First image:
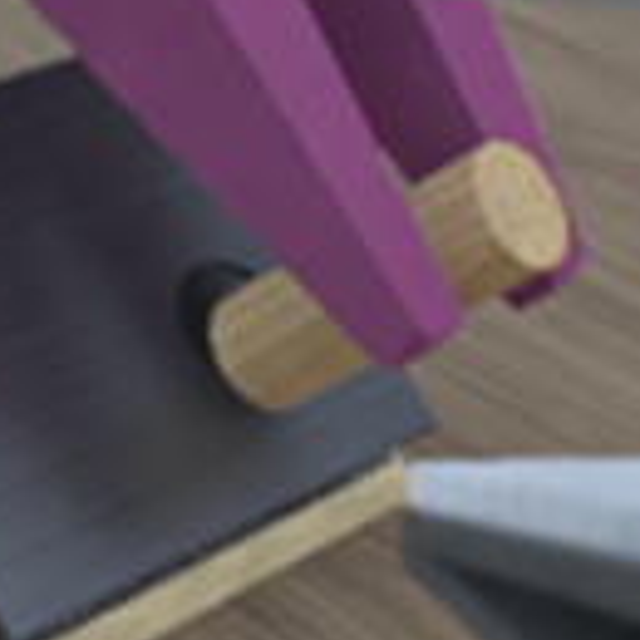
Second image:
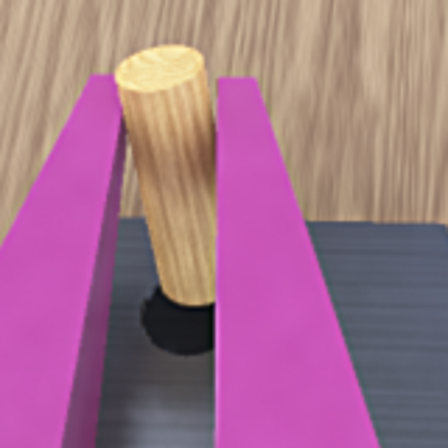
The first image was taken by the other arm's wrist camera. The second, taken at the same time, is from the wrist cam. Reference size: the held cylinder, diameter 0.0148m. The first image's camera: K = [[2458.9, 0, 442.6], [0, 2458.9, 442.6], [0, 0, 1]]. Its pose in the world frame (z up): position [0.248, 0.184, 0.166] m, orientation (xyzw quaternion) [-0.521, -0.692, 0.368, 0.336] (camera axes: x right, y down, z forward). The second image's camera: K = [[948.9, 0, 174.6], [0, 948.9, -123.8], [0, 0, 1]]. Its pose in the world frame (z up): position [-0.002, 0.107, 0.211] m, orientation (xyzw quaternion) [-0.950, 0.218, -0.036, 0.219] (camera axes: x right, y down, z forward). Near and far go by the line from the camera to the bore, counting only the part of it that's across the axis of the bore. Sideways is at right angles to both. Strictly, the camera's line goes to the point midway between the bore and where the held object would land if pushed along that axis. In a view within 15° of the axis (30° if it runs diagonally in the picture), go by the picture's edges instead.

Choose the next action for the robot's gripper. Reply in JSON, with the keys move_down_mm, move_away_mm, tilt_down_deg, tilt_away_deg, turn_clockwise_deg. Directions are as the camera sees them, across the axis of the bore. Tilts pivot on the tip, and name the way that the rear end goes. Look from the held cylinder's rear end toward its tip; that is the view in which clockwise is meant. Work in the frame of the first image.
{"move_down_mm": -4.7, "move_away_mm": 3.8, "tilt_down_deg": -11, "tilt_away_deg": -8, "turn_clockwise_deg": 0}
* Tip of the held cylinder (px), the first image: x=259, y=351
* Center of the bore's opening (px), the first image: x=235, y=320
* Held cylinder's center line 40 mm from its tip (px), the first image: x=509, y=210
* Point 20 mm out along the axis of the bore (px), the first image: x=319, y=237
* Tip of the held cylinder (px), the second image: x=201, y=274
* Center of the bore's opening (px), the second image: x=187, y=314
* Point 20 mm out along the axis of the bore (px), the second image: x=186, y=229
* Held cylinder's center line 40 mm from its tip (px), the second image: x=160, y=76
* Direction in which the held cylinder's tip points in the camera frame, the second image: [0.18, 0.94, 0.28]
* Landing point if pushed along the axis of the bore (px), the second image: x=201, y=288
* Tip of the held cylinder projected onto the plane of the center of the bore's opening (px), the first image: x=245, y=365

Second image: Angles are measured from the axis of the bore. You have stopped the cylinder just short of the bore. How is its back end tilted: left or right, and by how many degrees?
Left, 10.0°

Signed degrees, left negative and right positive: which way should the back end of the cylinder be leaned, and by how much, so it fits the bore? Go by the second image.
+10.0°
